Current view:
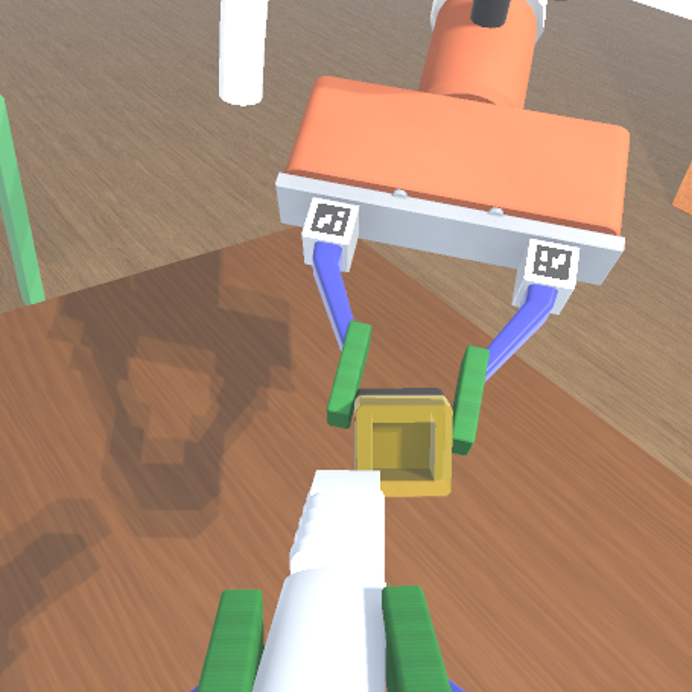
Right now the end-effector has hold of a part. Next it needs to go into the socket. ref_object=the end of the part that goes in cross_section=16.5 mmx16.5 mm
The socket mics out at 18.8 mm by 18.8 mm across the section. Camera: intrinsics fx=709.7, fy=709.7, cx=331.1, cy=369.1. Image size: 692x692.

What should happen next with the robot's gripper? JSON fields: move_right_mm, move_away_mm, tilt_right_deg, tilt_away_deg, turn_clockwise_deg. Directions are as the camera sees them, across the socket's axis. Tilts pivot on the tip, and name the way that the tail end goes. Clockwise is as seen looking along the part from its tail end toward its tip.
{"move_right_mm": 17.4, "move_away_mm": 0.0, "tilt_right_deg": 4, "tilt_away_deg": 0, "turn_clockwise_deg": 0}
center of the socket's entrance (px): (403, 452)
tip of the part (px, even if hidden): (348, 498)
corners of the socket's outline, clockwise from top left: (372, 422), (435, 422), (434, 481), (372, 481)
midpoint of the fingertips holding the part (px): (322, 623)
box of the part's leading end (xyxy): [318, 470, 378, 527]
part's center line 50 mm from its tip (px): (332, 598)
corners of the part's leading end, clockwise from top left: (318, 470), (378, 471), (378, 527), (319, 525)
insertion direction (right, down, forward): [0.01, -0.21, 0.98]
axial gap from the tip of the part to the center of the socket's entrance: 30.5 mm
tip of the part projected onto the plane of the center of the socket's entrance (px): (347, 460)
